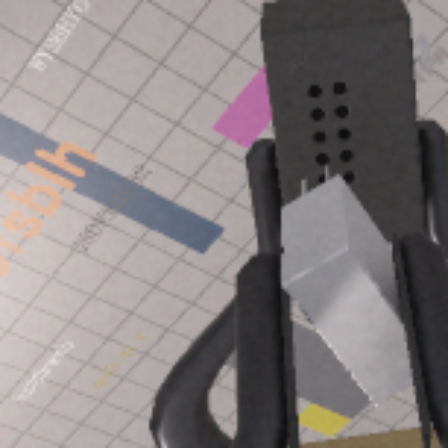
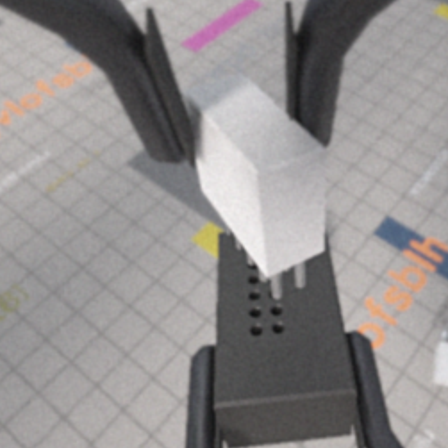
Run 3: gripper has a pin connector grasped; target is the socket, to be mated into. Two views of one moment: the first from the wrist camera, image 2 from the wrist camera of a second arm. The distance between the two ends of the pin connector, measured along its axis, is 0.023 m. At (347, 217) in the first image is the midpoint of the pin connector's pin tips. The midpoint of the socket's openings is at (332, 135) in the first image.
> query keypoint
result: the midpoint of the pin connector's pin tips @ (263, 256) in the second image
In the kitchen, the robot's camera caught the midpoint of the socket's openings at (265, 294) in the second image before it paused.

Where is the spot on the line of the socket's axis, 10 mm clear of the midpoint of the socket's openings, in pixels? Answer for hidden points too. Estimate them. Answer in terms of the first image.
(336, 167)
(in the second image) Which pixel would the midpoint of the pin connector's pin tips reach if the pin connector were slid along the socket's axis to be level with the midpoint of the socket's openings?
(270, 317)
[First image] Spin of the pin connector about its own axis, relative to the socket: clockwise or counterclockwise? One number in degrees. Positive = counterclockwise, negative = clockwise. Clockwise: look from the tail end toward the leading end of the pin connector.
26
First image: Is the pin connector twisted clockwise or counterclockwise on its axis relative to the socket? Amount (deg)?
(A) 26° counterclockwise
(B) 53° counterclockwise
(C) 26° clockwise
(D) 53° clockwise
A
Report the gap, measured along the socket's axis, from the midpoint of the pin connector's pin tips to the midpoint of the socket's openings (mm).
15.0
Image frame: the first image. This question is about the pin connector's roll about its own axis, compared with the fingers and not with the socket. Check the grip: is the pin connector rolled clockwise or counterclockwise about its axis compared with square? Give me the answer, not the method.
counterclockwise
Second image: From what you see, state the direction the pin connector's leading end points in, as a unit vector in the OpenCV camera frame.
[0.00, 0.69, 0.72]
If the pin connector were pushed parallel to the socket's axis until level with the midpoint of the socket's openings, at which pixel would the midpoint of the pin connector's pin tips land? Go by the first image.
(339, 165)
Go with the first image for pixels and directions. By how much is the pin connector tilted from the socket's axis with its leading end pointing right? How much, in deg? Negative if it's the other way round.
0
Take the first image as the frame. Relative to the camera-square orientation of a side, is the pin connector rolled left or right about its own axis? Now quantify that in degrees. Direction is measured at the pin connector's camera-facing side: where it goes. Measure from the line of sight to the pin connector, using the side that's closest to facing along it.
24° left
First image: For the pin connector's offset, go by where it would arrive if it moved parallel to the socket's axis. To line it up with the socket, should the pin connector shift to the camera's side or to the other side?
the camera's side
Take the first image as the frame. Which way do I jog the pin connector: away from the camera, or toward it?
toward
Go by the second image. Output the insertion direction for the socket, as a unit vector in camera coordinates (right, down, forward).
[0.00, 0.69, 0.72]
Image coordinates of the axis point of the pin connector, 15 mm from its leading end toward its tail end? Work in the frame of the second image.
(254, 173)
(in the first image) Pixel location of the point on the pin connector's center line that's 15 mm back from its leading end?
(356, 285)
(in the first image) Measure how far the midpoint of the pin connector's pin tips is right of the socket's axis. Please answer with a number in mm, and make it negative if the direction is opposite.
0.5
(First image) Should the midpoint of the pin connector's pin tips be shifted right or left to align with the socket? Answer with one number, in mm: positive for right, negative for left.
-0.5
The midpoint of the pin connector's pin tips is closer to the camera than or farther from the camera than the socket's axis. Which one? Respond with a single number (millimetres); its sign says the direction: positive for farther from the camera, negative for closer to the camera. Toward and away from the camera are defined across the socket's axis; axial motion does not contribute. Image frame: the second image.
-4.8
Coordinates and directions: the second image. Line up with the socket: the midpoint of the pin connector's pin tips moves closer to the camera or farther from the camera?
farther
